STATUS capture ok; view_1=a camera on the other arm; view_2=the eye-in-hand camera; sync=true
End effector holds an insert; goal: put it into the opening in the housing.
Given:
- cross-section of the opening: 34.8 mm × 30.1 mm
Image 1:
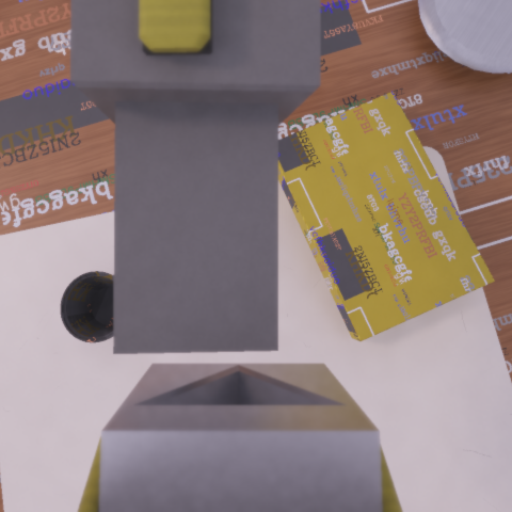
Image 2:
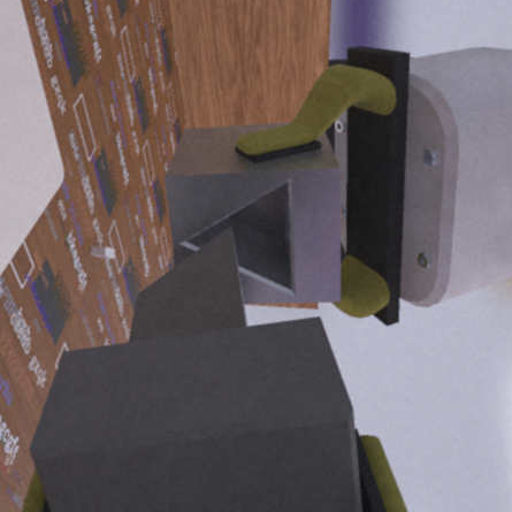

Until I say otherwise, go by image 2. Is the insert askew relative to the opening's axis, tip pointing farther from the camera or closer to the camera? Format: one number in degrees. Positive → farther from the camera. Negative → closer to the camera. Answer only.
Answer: 0.8

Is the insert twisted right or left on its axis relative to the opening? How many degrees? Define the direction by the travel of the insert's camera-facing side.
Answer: Left, 4.3°

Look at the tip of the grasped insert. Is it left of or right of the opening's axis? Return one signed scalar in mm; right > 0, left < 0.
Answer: -13.0

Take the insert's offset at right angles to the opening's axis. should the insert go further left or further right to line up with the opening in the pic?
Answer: further right

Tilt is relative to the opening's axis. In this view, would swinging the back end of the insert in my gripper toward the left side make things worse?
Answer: No

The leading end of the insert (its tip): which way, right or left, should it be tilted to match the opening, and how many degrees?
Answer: Right, 5.5°

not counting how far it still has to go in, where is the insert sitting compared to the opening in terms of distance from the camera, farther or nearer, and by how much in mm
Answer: farther, 11.4 mm

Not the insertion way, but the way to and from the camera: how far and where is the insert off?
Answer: 11.4 mm too far from the camera
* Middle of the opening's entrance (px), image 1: (239, 389)
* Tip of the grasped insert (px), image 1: (196, 339)
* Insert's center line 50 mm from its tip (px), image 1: (197, 121)
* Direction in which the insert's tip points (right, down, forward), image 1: [0.00, 1.00, -0.02]
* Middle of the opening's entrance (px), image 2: (254, 240)
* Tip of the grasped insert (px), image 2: (205, 284)
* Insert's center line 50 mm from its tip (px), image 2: (209, 420)
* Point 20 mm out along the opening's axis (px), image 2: (255, 278)
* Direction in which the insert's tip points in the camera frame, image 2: [0.01, -0.33, 0.94]
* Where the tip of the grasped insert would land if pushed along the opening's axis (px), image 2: (207, 271)
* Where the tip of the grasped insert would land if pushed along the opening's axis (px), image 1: (196, 372)

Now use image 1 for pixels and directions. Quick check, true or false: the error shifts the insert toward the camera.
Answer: False

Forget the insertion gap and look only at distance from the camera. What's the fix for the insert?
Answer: Move it toward the camera.
